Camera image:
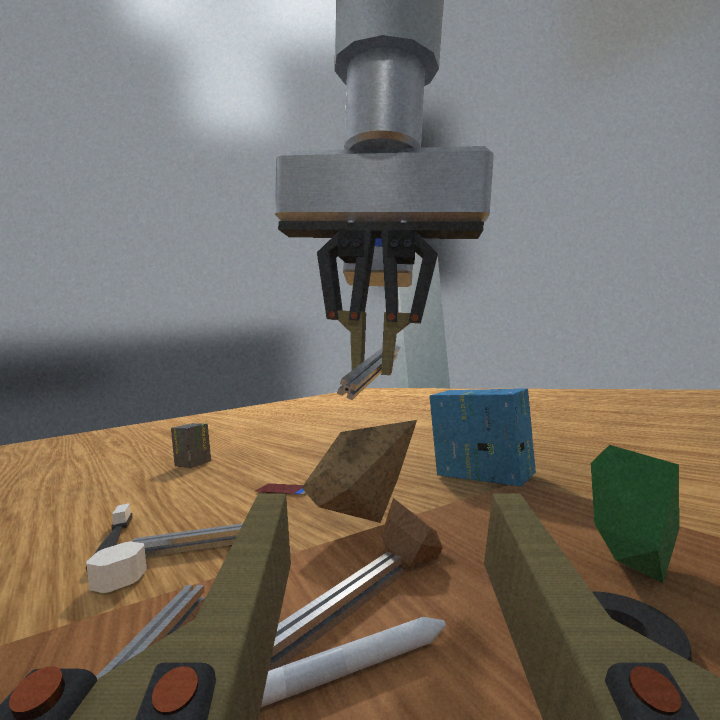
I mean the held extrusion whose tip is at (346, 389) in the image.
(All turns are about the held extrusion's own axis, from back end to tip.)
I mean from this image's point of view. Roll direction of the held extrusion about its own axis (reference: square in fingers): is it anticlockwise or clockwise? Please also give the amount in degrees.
clockwise, 17°
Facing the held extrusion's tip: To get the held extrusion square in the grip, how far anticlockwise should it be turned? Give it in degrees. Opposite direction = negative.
+17
